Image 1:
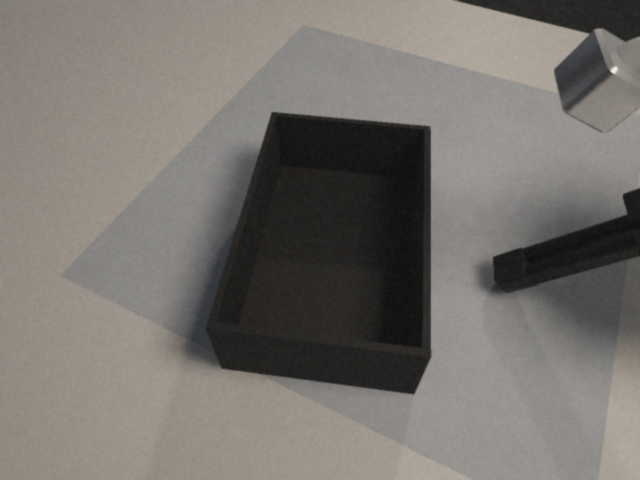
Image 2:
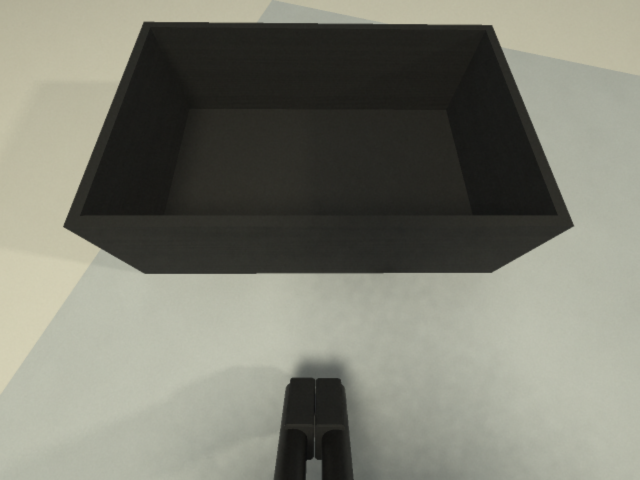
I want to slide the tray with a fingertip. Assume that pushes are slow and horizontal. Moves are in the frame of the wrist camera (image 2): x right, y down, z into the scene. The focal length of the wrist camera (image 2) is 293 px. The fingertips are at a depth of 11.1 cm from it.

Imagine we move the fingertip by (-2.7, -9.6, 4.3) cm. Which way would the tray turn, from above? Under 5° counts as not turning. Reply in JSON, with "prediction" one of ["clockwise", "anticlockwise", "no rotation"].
{"prediction": "clockwise"}

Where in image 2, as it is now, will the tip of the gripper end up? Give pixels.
(264, 167)

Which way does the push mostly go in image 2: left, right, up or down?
up
